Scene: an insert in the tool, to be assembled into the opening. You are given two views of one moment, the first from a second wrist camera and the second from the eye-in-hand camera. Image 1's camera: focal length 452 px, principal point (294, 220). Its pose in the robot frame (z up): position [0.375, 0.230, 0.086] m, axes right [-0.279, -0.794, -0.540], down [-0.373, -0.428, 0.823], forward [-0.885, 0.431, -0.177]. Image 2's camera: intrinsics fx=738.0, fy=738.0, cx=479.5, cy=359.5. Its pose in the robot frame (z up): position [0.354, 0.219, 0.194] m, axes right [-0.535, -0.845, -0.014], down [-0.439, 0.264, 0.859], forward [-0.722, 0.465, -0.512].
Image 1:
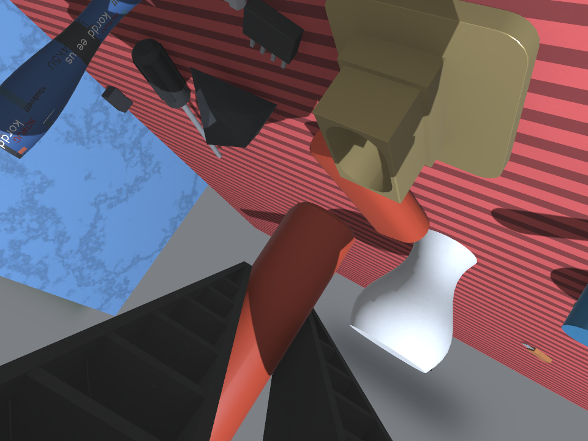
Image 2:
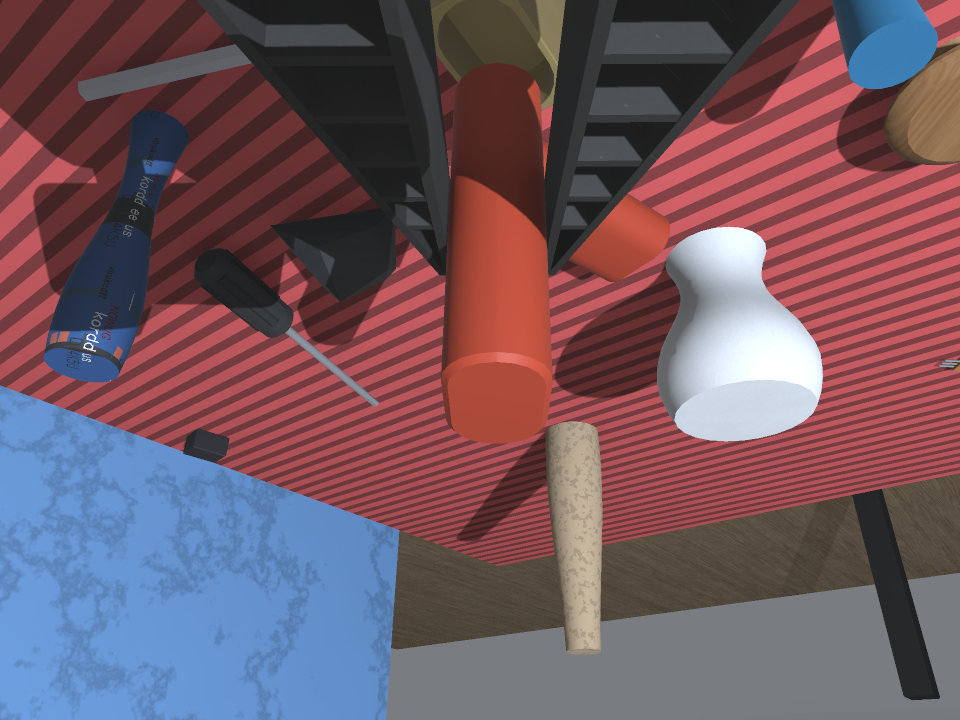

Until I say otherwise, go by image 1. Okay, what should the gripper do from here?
Roll the insert 32 degrees anticlockwise, as seen from its back end. Then guide it straight in.
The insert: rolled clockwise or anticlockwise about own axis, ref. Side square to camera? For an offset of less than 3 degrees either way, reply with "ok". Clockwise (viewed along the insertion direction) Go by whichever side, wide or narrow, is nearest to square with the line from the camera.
clockwise
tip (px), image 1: (321, 221)
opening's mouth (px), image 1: (359, 162)
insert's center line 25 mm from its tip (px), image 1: (277, 291)
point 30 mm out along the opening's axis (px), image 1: (308, 241)
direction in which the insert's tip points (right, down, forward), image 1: [0.54, -0.82, 0.18]
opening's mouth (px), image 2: (497, 60)
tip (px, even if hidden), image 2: (497, 123)
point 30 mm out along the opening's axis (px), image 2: (497, 145)
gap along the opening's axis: 22.6 mm
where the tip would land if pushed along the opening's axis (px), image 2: (497, 60)
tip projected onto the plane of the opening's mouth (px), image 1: (359, 162)
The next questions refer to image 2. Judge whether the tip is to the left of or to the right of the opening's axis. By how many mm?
0.0 mm
